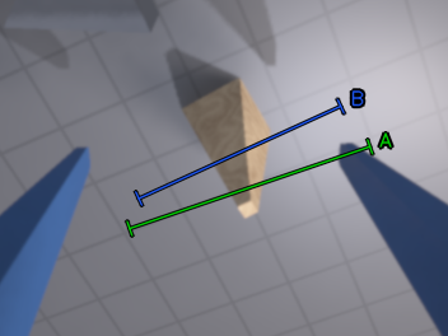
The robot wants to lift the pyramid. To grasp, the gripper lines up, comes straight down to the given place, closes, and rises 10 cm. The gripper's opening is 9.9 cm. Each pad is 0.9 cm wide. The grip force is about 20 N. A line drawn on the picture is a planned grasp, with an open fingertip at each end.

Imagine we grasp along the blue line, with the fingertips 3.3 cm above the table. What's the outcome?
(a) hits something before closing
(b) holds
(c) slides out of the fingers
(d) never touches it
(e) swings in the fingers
b
